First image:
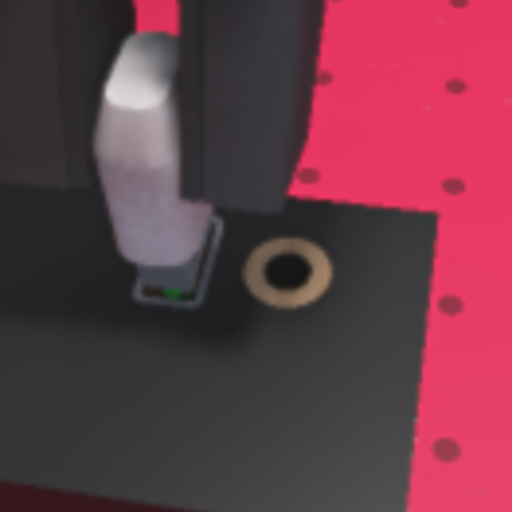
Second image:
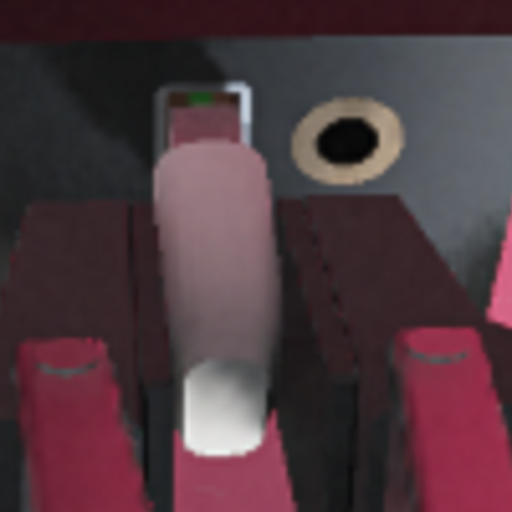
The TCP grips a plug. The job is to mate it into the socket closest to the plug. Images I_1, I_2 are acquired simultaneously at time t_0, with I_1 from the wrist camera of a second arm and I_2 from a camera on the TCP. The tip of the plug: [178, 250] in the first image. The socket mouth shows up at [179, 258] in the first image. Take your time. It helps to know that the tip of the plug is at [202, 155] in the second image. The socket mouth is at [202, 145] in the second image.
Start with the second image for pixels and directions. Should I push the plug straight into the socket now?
Yes. It's lined up and straight, so slide it straight in.
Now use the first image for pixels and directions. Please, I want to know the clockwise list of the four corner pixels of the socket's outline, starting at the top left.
[165, 216], [217, 222], [194, 302], [139, 295]
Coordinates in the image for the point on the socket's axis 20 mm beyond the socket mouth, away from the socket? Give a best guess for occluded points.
[162, 161]
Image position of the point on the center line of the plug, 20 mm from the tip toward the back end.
[160, 151]
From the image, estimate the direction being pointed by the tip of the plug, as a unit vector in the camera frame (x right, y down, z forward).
[0.04, 0.65, 0.76]
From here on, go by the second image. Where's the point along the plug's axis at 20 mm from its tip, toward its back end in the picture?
[215, 295]
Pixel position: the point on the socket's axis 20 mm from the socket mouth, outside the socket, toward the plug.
[215, 282]
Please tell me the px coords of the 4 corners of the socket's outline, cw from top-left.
[165, 93], [241, 91], [236, 194], [164, 196]
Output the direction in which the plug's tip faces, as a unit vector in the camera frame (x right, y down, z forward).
[-0.02, -0.70, 0.72]
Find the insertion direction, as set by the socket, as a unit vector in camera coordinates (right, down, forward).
[-0.02, -0.70, 0.72]
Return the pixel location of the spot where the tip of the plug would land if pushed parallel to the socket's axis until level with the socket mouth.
[201, 144]
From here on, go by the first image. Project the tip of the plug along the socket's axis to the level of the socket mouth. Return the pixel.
[179, 257]
